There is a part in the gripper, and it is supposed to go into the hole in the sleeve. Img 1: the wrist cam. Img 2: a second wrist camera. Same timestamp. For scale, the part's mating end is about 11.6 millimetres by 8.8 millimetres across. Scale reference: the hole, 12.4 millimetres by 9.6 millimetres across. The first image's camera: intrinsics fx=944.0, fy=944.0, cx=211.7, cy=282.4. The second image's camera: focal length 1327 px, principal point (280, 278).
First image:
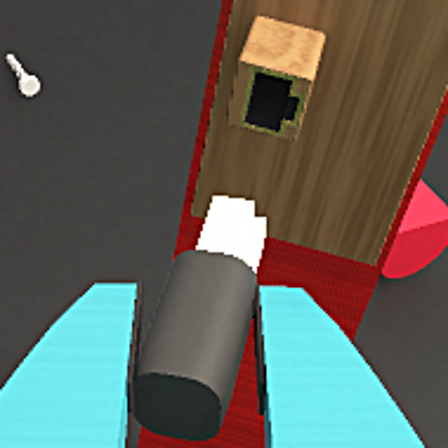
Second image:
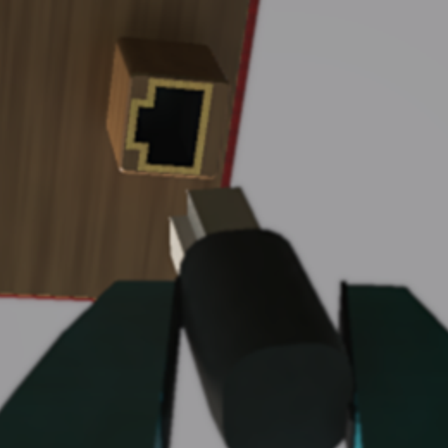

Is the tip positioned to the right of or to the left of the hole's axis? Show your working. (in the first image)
Tip at (233, 224), hole at (267, 102)
Gap along the axis ≈ 37.6 mm
Pushed straight in, it lands at (271, 105)
Its miss has a component of 3.8 px right
Scale that way ≈ 5.05 px/mm
Offset = 3.8 / 5.05 = 0.8 mm
Answer: right
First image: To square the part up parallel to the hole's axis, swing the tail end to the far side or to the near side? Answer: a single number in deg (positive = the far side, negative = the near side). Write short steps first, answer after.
Tip at (233, 224)
30 mm back along its center line: (193, 352)
If it were straight, that would be at (193, 352)
The difference has a component of 0.0 px to the far side
At about 4.45 px/mm, that's 0.0 / 4.45 = 0.0 mm
Its tail end leans asin(0.0 / 30) = 0° that way
Answer: 0
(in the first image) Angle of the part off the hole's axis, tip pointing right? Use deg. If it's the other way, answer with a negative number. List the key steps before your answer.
Tip at (233, 224)
30 mm back along its center line: (193, 352)
If it were straight, that would be at (193, 352)
The difference has a component of 0.0 px left
At about 6.79 px/mm, that's 0.0 / 6.79 = 0.0 mm
Its tail end leans asin(0.0 / 30) = 0° that way
Answer: 0
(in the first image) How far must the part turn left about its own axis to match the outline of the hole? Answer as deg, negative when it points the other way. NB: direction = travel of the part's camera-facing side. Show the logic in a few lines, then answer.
Across its tip, its midline runs from (208, 220) to (259, 228)
Matched to the hole, that would run from (208, 217) to (258, 231)
So it's rolled about 9° left
Answer: -9
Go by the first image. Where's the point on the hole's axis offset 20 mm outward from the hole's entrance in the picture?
(249, 161)
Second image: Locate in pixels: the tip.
(214, 230)
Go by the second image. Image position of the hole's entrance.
(174, 127)
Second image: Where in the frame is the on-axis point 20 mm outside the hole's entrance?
(196, 179)
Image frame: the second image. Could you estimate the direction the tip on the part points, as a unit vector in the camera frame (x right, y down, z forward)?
[-0.22, -0.45, 0.87]
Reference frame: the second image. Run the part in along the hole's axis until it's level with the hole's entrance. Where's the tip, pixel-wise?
(170, 124)
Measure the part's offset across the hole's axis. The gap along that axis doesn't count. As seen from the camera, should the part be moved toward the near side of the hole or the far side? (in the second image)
far
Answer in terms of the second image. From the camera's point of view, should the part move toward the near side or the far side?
Toward the far side.
